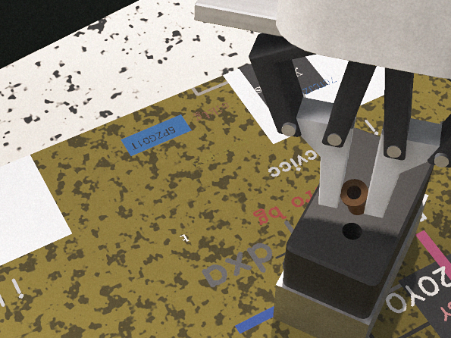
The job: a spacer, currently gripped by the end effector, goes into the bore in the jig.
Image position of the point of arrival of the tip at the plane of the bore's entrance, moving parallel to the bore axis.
(353, 225)

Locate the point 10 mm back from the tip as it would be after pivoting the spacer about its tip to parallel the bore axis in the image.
(361, 189)

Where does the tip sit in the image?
(357, 205)

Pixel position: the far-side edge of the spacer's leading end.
(359, 196)

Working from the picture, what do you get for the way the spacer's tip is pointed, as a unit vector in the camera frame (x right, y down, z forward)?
[0.20, 0.25, 0.95]

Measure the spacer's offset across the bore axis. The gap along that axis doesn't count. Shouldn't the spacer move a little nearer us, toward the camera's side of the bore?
Yes

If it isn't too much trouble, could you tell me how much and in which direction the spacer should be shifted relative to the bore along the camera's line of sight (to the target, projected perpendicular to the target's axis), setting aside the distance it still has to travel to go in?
2.6 mm toward the camera

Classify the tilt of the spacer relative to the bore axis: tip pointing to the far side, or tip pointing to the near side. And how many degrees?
21° to the far side

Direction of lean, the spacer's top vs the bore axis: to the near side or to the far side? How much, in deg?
21° to the near side

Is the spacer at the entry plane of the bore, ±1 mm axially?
No

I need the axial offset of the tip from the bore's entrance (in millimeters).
13.3

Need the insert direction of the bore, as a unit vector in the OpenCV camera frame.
[-0.01, 0.55, 0.84]

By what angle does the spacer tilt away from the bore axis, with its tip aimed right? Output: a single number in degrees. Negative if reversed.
7

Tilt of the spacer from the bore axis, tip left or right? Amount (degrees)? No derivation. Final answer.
7° right
